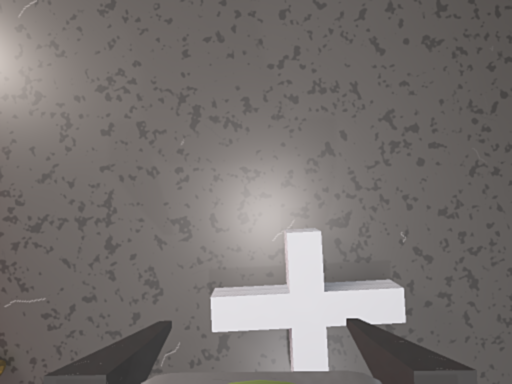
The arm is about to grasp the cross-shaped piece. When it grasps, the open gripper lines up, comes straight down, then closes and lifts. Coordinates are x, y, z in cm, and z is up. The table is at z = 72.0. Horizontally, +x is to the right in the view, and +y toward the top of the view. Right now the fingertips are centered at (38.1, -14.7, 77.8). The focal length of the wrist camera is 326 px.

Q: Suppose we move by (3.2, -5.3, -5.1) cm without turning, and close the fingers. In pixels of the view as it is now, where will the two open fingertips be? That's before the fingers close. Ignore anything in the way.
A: (241, 375) and (374, 374)

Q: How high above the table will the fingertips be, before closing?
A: 0.7 cm

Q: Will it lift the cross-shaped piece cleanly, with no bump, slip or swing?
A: Yes.

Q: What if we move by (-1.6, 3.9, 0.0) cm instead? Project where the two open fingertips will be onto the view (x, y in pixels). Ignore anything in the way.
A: (141, 244) and (314, 242)

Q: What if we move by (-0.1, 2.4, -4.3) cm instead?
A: (188, 259) and (325, 257)
